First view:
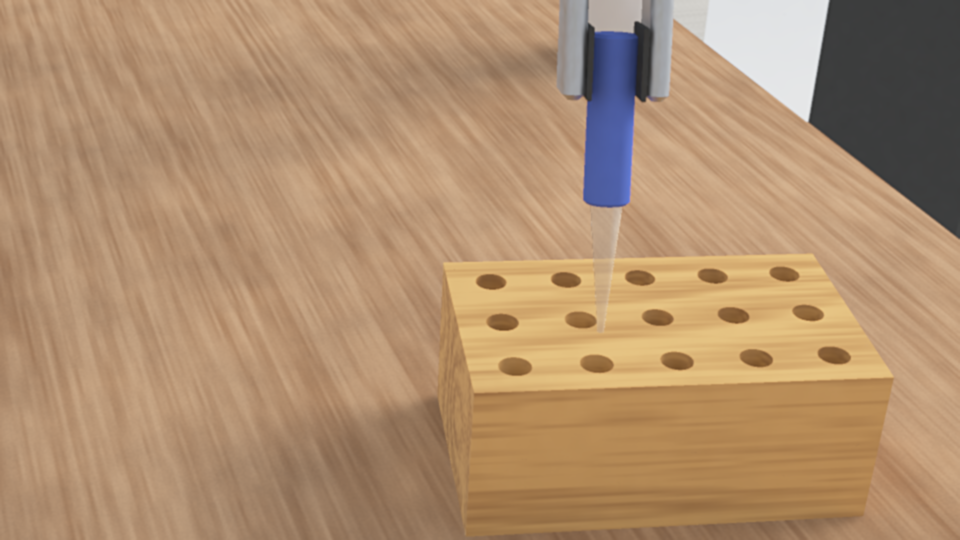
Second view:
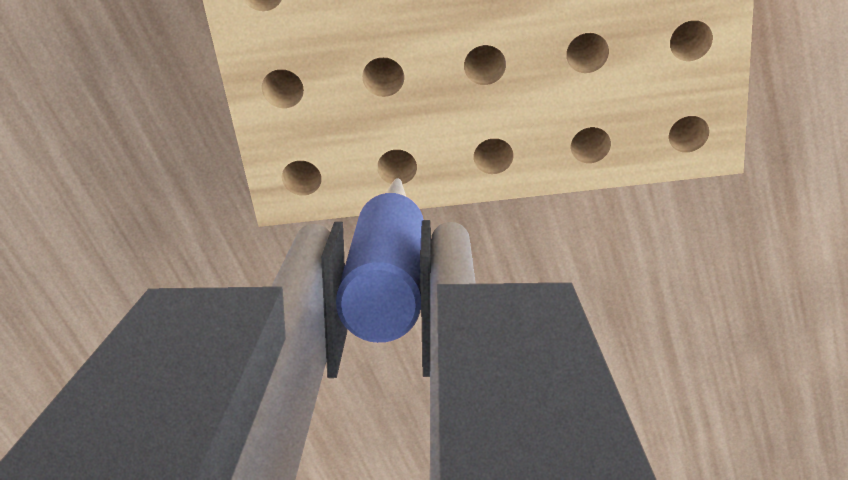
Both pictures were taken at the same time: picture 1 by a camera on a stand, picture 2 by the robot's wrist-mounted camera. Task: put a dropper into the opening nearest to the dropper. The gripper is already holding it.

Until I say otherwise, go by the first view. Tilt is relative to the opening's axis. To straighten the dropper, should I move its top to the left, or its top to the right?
Top to the right
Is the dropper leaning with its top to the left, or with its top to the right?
Top to the left
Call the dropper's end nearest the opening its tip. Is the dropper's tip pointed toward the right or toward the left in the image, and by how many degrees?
Toward the right, 3°
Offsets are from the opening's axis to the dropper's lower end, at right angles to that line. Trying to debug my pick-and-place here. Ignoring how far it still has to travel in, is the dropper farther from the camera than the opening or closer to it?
Farther
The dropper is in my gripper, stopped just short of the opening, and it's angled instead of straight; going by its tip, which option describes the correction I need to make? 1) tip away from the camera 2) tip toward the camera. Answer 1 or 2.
1
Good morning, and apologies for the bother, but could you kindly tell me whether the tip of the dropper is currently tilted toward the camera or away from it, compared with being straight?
Toward
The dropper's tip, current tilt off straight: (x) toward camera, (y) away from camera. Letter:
x
